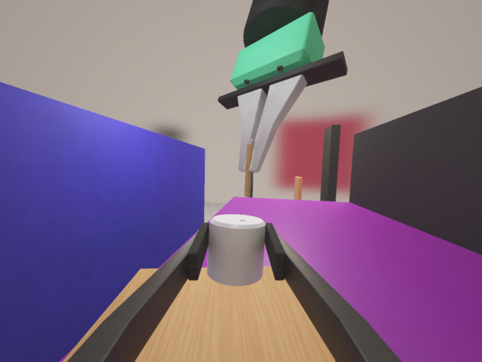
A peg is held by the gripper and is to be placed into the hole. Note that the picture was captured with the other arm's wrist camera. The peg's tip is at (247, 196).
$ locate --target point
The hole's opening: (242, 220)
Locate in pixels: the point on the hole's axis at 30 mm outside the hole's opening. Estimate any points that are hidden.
(244, 182)
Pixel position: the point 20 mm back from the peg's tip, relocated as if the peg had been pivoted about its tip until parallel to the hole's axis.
(248, 172)
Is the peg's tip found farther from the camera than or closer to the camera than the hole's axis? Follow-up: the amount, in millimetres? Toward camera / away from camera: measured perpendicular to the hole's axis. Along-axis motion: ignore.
Can't tell exactly from this view: somewhere between 6.0 mm closer and 10.0 mm farther. A closer look or another angle would help.
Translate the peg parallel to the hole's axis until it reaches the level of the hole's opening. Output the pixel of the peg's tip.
(245, 219)
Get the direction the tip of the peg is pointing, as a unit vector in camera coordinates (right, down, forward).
[-0.06, 1.00, 0.02]
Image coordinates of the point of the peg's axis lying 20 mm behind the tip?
(248, 172)
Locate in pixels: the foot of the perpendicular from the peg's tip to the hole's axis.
(243, 196)
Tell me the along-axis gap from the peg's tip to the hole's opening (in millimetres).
18.6
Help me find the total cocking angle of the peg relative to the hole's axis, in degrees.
2
